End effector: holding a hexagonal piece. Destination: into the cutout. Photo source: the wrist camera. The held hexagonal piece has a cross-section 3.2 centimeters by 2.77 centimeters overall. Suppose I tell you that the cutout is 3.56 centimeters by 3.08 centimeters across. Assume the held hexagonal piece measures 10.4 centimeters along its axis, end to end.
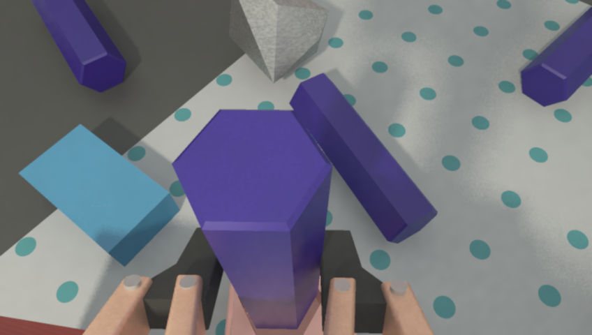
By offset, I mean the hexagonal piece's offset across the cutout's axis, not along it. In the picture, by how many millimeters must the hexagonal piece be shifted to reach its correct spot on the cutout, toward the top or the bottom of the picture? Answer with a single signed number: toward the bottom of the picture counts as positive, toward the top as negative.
+0.8 mm
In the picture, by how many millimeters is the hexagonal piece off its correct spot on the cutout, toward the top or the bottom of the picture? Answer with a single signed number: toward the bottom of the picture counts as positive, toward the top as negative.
-0.8 mm
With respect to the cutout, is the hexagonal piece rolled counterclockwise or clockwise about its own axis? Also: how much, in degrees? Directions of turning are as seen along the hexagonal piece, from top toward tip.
0.0 degrees
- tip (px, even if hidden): (278, 293)
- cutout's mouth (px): (280, 297)
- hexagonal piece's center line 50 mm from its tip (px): (270, 252)
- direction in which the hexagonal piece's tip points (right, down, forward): [0.01, 0.52, 0.86]
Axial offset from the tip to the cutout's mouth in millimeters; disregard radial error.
Hard to tell when looking along the axis: probably 0 to 8 mm. A look from the side would help.
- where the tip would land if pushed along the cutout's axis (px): (278, 295)
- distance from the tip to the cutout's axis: 1.1 mm
